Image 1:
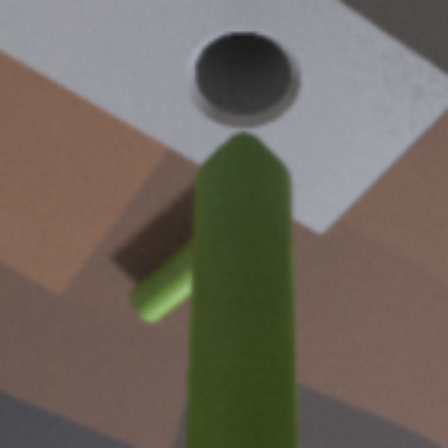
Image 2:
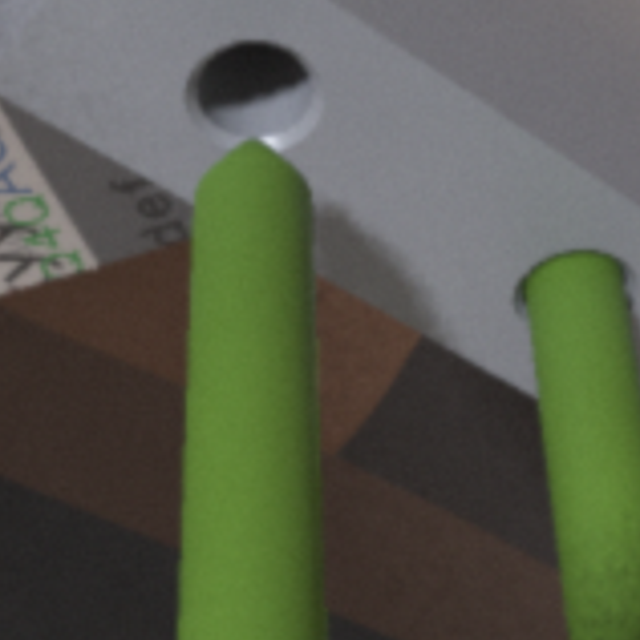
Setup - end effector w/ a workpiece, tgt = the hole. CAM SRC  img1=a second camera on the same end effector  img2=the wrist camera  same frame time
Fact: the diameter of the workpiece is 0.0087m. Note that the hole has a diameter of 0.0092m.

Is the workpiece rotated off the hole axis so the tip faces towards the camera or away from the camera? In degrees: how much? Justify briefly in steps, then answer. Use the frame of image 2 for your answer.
If it were straight, the workpiece would be seen about 40° from end-on
It's seen about 38° from end-on
Its back end leans 40 - 38 = 2° towards the camera, so its tip points away from the camera
=> away, 2°

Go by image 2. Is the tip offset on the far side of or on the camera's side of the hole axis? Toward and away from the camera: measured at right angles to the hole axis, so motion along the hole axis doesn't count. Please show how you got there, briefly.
Image 2: tip at (253, 156), hole at (254, 98)
Image 1: tip at (243, 146), hole at (243, 80)
Let g be the gap along the axis, d the offset away from image 2's camera, and s the offset to the right in image 2
s ≈ 0.0 mm
In image 2 it looks 4.2 mm out along the axis: 0.61 g + 0.79 d = 4.2
In image 1 it looks 5.7 mm out along the axis: 0.58 g - 0.82 d + 0.02 s = 5.7
Solving: g = 8.3 mm, d = -1.1 mm
=> camera's side
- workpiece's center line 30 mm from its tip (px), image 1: (242, 396)
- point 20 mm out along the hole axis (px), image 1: (242, 222)
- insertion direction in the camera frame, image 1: [-0.01, -0.81, 0.59]
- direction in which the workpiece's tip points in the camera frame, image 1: [0.00, -0.82, 0.57]
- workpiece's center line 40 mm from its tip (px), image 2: (252, 575)
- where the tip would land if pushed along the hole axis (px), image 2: (253, 86)
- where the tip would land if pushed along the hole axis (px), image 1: (243, 90)
